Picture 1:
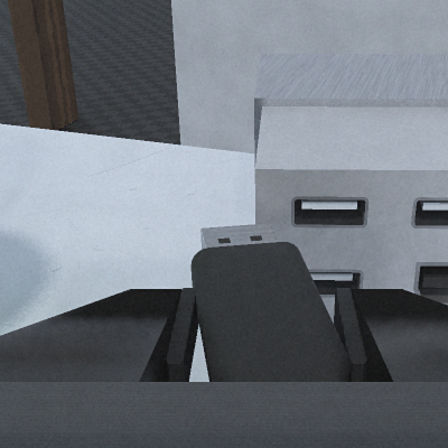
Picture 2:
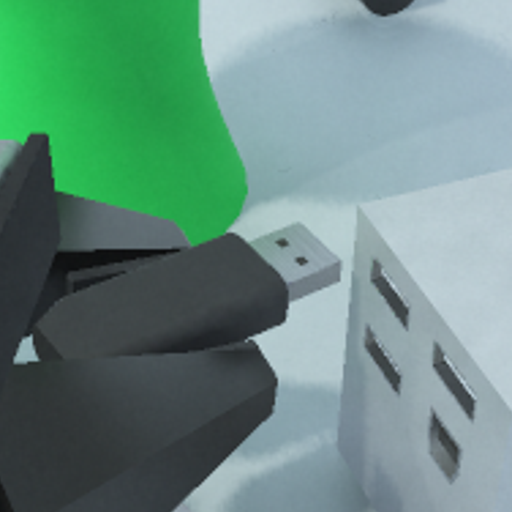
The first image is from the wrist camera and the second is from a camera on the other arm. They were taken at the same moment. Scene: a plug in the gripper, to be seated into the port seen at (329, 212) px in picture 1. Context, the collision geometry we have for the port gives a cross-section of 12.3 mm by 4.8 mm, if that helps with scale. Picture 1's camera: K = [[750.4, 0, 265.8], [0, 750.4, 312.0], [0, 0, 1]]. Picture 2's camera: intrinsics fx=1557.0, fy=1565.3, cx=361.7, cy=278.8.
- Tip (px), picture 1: [235, 237]
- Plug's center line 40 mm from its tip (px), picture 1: [278, 372]
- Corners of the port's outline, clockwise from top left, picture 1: [294, 199], [365, 199], [363, 225], [294, 224]
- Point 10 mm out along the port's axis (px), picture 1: [332, 237]
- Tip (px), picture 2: [320, 250]
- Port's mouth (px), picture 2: [390, 292]
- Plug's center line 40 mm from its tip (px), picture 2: [103, 340]
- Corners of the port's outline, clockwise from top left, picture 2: [374, 257], [409, 305], [406, 328], [371, 280]
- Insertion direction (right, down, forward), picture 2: [0.90, -0.23, 0.37]
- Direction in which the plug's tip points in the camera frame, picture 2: [0.80, -0.34, 0.50]
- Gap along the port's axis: 4.5 mm
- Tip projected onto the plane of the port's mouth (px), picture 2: [344, 244]
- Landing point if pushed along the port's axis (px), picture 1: [237, 225]

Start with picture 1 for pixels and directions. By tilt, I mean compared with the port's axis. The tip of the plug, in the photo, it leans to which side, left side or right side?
left

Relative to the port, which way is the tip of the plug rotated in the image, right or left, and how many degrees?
Left, 12 degrees

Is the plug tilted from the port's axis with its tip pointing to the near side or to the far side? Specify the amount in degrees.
0°

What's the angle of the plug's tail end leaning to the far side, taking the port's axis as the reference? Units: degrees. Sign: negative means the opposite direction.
0

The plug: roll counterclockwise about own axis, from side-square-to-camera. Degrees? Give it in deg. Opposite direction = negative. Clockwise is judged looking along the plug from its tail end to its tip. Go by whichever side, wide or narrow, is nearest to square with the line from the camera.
-15

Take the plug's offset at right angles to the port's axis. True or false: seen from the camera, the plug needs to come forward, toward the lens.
True

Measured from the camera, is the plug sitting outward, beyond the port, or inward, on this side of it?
Outward

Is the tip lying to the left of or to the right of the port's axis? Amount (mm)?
Left, 16.1 mm

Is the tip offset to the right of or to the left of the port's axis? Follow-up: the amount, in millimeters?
Left, 16.1 mm

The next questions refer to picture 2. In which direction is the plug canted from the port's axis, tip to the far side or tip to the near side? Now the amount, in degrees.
Far side, 9°

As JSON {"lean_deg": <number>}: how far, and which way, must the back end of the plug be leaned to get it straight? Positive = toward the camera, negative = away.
{"lean_deg": -9}
